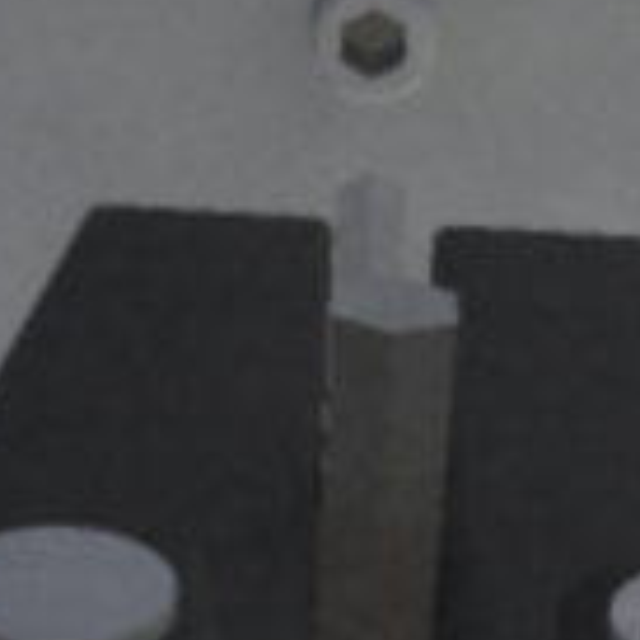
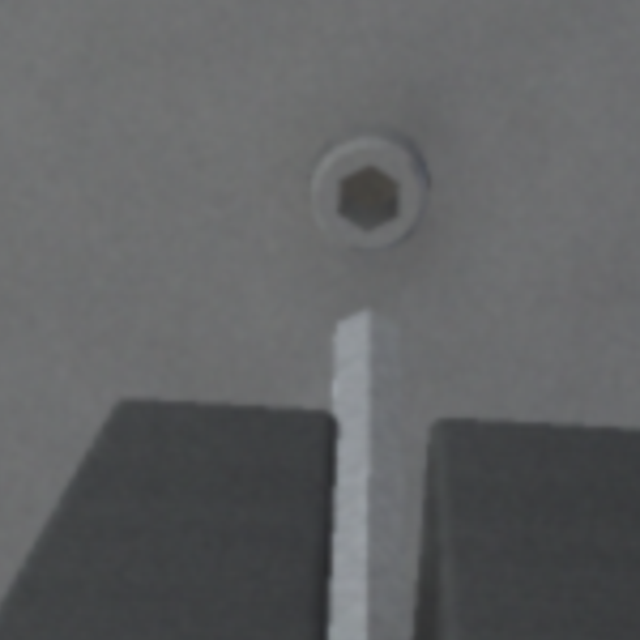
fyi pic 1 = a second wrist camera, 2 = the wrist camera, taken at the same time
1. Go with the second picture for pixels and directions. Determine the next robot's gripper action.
It's lined up and straight, so guide it straight in.
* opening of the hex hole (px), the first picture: (373,44)
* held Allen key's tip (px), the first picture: (370,204)
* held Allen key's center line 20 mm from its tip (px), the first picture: (364,418)
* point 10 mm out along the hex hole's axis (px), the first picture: (372,116)
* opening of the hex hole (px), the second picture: (368,198)
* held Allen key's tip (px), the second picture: (366,341)
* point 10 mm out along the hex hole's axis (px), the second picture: (367,260)
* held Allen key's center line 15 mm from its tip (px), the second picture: (365,474)
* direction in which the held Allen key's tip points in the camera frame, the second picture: [0.00, -0.46, 0.89]
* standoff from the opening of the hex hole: 21 mm
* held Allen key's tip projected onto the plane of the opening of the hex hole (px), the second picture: (369,200)
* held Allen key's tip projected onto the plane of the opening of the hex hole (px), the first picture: (372,42)
